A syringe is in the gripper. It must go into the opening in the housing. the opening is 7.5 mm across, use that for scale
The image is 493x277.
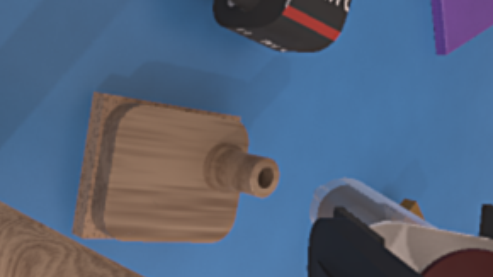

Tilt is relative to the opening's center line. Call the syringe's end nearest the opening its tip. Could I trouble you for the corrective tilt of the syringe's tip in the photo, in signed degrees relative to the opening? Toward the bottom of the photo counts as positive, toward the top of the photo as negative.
+8°
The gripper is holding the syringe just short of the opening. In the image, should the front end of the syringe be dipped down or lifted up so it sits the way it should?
down
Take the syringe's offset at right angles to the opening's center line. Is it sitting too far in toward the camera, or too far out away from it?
Too far in toward the camera
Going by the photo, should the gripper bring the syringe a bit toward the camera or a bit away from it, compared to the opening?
A bit away from the camera, 1.4 mm.
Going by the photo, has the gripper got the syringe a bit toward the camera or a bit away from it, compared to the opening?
A bit toward the camera, 1.4 mm.
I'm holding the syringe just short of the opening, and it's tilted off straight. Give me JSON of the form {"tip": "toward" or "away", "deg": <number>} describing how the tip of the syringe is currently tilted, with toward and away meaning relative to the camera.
{"tip": "away", "deg": 33}
